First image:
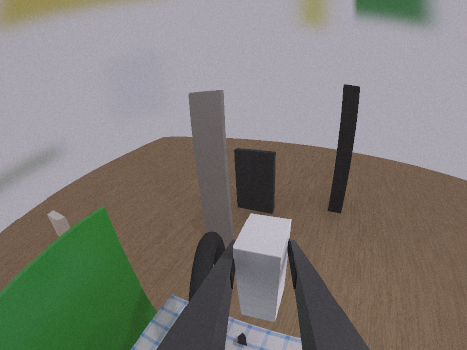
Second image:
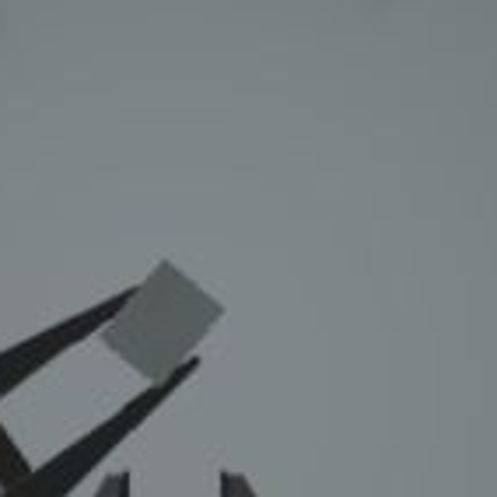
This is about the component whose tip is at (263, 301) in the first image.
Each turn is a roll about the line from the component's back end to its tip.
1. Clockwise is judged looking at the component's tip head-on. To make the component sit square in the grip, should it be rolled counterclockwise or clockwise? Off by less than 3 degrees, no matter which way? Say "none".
clockwise
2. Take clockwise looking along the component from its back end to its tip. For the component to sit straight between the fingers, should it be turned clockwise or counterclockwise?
counterclockwise
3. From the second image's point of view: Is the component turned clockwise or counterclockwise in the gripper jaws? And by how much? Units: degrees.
counterclockwise, 15 degrees
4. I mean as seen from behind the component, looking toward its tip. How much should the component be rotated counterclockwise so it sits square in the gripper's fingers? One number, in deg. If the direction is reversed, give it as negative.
15
